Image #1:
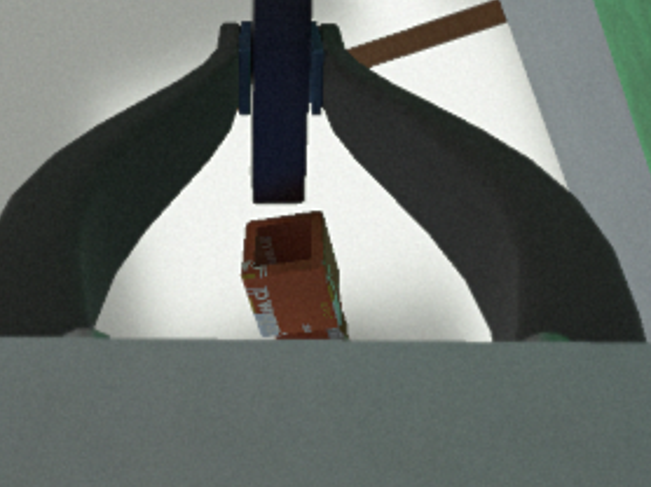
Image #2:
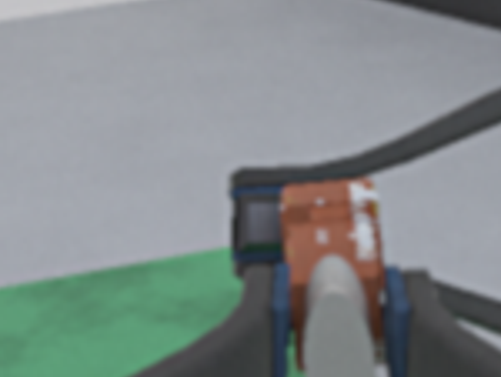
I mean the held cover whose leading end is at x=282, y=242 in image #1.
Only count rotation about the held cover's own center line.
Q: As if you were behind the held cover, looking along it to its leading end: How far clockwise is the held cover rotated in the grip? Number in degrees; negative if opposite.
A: -6
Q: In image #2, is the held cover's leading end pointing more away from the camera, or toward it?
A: away
